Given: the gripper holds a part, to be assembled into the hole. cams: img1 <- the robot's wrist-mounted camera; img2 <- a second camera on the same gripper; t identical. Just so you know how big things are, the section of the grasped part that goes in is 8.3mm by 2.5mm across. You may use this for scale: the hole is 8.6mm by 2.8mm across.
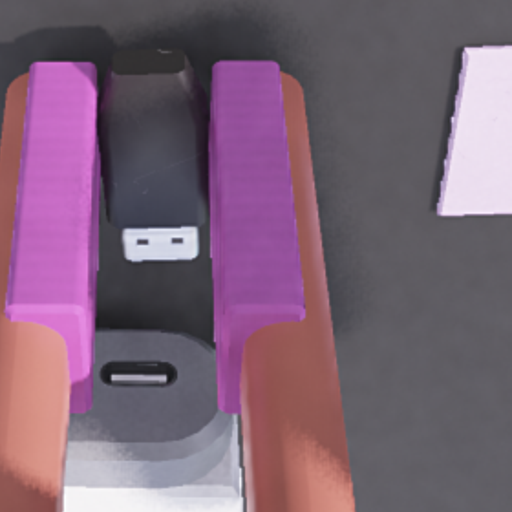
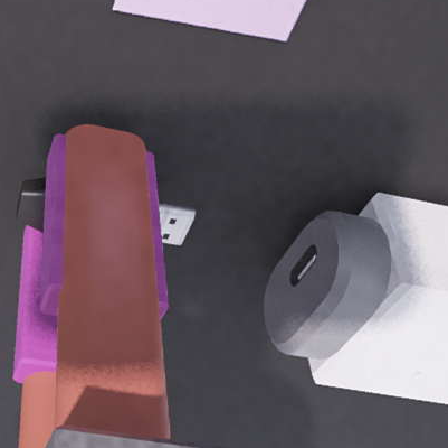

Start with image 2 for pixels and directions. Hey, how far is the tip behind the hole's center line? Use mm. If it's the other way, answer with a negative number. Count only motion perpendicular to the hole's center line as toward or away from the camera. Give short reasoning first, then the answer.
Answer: Image 2: tip at (188, 226), hole at (303, 265)
Image 1: tip at (161, 251), hole at (138, 374)
Let g be the gap along the axis, d the offset away from image 2's camera, and s the offset downward in image 2
s ≈ -2.9 mm
In image 2 it looks 18.7 mm out along the axis: 0.88 g + 0.47 d + 0.01 s = 18.7
In image 1 it looks 2.7 mm across the axis (right is positive): -0.7 d - 0.72 s = 2.7
Solving: g = 21.7 mm, d = -0.9 mm
Answer: -0.9

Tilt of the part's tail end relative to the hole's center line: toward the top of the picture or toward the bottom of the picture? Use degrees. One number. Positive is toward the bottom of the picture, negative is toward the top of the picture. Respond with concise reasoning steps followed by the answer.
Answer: Tip at (188, 226)
20 mm back along its center line: (68, 207)
If it were straight, that would be at (69, 203)
The difference has a component of 4.2 px toward the bottom of the picture
At about 6.3 px/mm, that's 4.2 / 6.3 = 0.7 mm
Its tail end leans asin(0.7 / 20) = 2° that way, so its tip points toward the top of the picture
Answer: 2

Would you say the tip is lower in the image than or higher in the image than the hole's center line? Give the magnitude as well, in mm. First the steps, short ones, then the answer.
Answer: Tip at (188, 226), hole at (303, 265)
Gap along the axis ≈ 21.6 mm
Pushed straight in, it lands at (309, 249)
Its miss has a component of 17.5 px toward the top of the picture
Scale that way ≈ 5.94 px/mm
Offset = 17.5 / 5.94 = 2.9 mm
Answer: Higher, 2.9 mm

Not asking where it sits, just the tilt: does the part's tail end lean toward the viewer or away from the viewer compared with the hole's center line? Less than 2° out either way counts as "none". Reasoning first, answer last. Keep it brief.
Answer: If it were straight, the part would be seen about 71° from end-on
It's seen about 72° from end-on
Its tail end leans 72 - 71 = 1° away from the viewer, so its tip points toward the viewer
Answer: none
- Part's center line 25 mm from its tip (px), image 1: (150, 84)
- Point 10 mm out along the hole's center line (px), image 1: (137, 326)
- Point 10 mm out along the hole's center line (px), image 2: (248, 255)
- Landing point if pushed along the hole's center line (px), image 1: (160, 363)

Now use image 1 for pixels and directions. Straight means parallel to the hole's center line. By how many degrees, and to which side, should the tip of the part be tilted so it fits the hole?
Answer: 2° to the left

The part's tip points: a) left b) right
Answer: b
